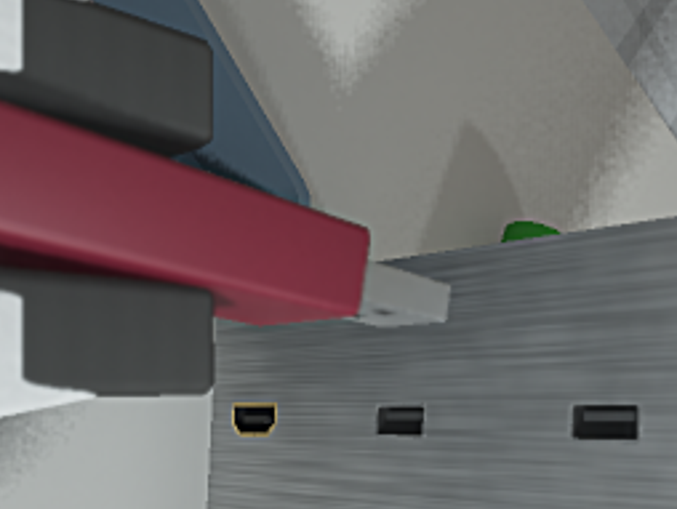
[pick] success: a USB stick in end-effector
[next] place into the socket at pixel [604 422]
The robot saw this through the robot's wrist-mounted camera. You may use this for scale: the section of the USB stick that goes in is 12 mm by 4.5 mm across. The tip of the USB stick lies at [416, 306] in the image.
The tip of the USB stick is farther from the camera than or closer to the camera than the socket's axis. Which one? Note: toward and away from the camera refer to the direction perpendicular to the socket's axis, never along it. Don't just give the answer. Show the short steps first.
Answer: Tip at [416, 306], socket at [604, 422]
Gap along the axis ≈ 26.1 mm
Pushed straight in, it lands at [572, 328]
Its miss has a component of 39.4 px farther from the camera
Scale that way ≈ 5.12 px/mm
Offset = 39.4 / 5.12 = 7.7 mm
So: Farther
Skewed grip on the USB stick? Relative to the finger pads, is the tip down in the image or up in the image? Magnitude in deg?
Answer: 9° down
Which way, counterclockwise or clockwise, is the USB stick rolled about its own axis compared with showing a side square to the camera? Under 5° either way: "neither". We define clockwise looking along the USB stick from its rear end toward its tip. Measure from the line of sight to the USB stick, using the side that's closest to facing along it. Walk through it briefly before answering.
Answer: Across its tip, its midline runs from [413, 325] to [418, 288]
Square to the camera, that would run from [411, 324] to [421, 288]
So it's rolled about 13° counterclockwise
So: Counterclockwise
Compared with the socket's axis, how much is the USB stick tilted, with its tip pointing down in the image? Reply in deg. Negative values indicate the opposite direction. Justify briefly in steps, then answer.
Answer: Tip at [416, 306]
30 mm back along its center line: [105, 224]
If it were straight, that would be at [101, 261]
The difference has a component of 38.6 px up in the image
At about 11.61 px/mm, that's 38.6 / 11.61 = 3.3 mm
Its rear end leans asin(3.3 / 30) = 6° that way, so its tip points down in the image
So: 6
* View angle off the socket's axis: 42°
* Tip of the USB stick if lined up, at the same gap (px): [450, 423]
